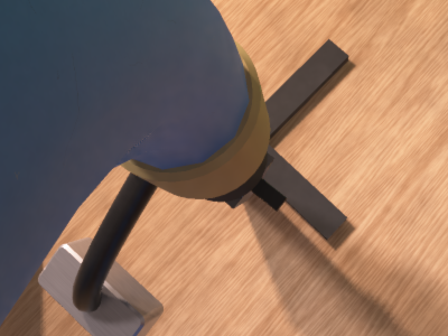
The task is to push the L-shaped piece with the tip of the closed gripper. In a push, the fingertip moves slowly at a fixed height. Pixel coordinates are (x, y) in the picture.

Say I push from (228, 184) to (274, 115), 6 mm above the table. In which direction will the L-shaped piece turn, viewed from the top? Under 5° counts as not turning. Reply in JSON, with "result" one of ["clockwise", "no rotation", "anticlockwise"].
{"result": "clockwise"}
